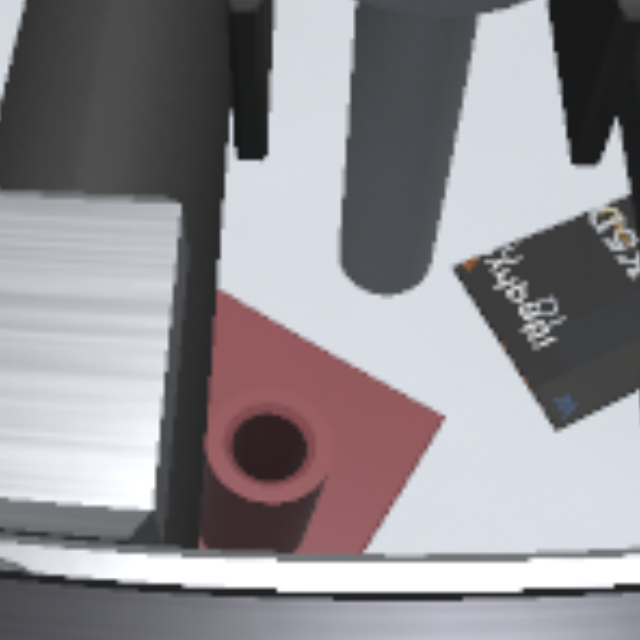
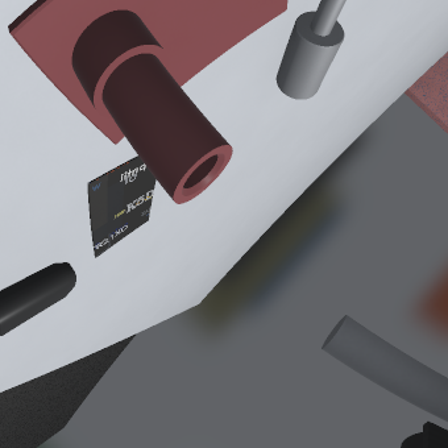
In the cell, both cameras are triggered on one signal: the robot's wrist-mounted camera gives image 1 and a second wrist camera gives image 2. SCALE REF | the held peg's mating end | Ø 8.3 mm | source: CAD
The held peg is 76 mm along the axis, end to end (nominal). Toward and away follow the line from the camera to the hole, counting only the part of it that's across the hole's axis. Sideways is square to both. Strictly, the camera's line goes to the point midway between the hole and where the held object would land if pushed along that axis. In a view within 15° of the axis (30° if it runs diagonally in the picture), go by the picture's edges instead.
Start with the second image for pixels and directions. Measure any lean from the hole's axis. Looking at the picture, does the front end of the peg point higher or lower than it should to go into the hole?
lower
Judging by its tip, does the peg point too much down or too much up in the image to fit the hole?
down
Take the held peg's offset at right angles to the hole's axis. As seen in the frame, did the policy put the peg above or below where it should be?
Below
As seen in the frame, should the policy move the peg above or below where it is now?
Above
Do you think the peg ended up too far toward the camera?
No
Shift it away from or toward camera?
Toward
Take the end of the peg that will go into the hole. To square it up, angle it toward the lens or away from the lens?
Toward the lens
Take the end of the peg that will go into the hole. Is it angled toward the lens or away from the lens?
Away from the lens
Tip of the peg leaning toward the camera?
No
